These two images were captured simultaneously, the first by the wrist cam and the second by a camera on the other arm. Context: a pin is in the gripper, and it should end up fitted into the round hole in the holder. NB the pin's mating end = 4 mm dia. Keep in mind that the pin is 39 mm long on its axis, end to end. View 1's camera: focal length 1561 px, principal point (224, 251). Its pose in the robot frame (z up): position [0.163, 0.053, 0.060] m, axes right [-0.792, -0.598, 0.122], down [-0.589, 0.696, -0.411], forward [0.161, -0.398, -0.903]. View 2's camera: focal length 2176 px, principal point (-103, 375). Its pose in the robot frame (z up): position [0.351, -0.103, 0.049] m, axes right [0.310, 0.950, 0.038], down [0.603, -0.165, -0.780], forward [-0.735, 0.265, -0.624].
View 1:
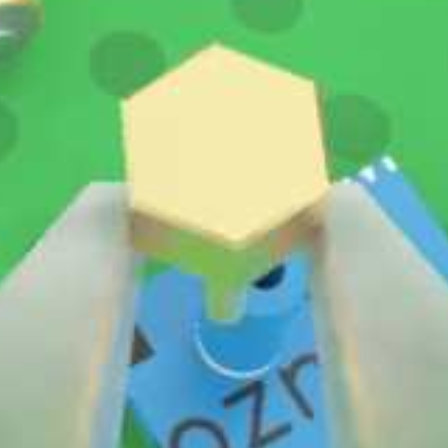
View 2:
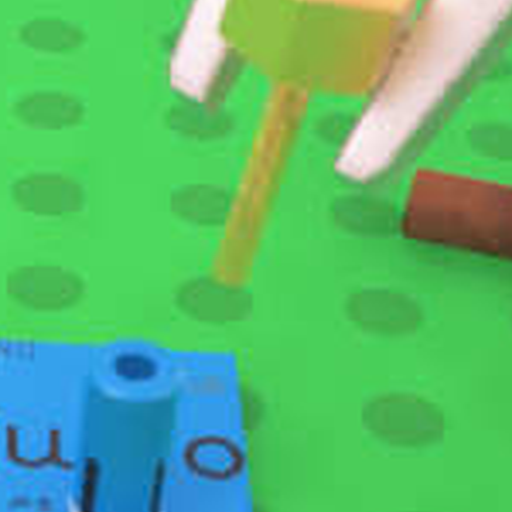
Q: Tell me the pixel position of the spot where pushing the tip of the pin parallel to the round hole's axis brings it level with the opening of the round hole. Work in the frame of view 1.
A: (214, 341)

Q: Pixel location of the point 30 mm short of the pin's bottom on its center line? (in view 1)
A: (226, 185)

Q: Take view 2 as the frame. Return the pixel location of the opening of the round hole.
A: (135, 367)

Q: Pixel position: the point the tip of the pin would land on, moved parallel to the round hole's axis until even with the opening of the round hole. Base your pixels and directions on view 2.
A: (217, 346)

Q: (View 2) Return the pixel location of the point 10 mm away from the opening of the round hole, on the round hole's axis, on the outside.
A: (145, 292)

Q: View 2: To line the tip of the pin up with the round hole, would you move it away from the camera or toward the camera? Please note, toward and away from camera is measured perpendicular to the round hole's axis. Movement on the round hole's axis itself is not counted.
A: Toward

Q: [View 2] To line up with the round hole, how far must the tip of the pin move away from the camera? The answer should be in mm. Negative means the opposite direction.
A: -6

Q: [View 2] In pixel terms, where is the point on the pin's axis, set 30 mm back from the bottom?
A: (310, 35)

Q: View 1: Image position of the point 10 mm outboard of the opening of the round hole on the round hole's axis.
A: (277, 231)

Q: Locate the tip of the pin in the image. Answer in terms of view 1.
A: (225, 306)

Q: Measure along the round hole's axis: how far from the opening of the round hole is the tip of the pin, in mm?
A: 10 mm

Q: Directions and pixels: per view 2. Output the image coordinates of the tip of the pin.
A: (229, 275)

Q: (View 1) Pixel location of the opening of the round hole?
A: (263, 269)

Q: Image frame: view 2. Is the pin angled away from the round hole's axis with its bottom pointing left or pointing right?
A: Left

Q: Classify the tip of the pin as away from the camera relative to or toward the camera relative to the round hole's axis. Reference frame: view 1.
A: Toward

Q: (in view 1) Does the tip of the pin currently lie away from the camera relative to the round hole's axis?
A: No
